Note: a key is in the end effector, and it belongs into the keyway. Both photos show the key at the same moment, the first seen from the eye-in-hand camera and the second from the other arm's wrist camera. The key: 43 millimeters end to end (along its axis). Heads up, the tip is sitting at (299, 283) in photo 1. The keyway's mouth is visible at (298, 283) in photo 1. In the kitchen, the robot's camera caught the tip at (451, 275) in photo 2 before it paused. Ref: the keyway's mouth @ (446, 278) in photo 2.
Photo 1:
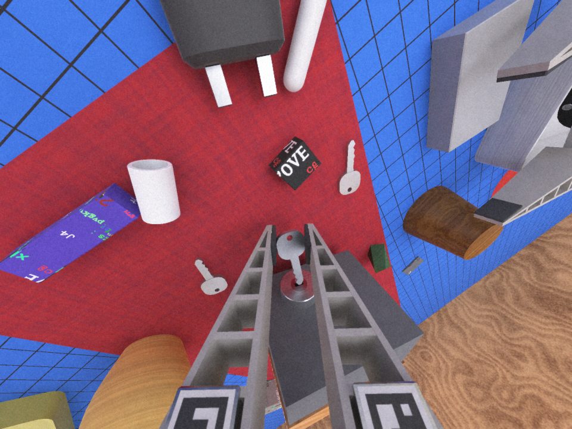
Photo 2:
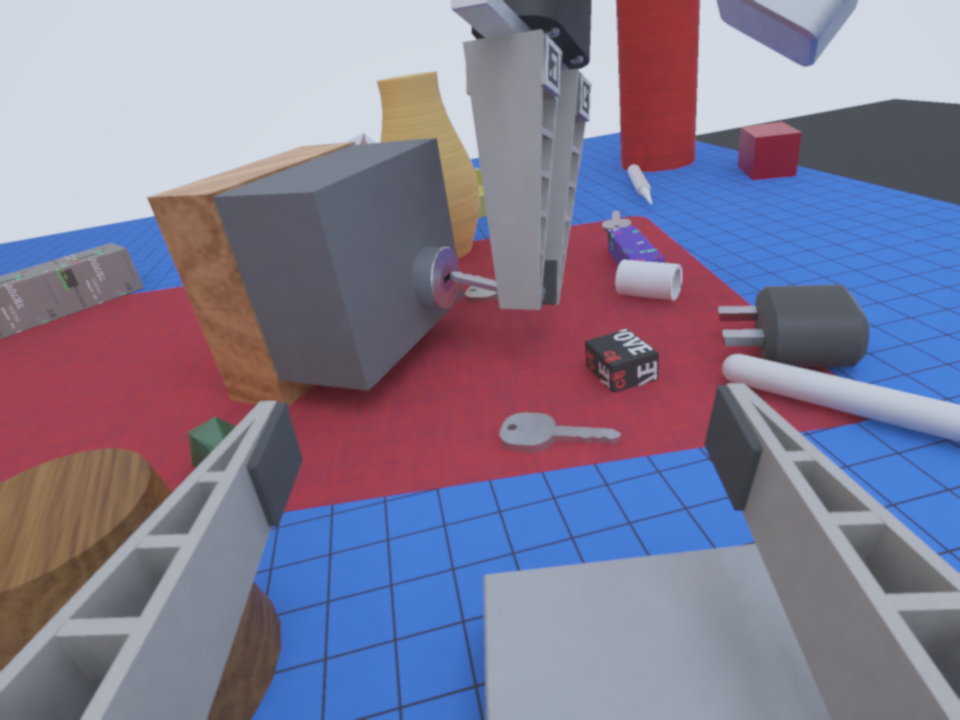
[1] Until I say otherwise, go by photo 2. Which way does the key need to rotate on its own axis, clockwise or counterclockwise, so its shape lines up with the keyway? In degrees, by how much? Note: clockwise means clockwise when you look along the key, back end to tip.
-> Unclear from this view: somewhere between 20° clockwise and 8° counterclockwise. A closer look or another angle would help.
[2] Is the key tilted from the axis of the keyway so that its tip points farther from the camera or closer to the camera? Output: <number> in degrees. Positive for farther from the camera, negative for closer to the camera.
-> -10
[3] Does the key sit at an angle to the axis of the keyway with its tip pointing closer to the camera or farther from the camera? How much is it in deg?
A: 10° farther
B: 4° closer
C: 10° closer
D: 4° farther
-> C
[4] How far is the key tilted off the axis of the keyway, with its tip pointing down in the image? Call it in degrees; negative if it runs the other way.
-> -12
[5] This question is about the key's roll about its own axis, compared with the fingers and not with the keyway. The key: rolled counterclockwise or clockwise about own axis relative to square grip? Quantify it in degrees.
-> Can't tell exactly from this view: somewhere between 3° clockwise and 25° counterclockwise. A closer look or another angle would help.
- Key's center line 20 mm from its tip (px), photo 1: (294, 260)
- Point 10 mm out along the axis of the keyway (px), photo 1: (298, 275)
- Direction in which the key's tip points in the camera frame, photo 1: [0.21, 0.91, 0.36]
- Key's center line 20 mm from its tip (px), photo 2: (493, 285)
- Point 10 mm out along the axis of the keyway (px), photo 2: (466, 278)
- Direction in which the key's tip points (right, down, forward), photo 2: [-0.95, -0.26, 0.19]
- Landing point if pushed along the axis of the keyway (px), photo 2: (446, 275)
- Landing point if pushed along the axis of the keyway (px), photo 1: (299, 285)
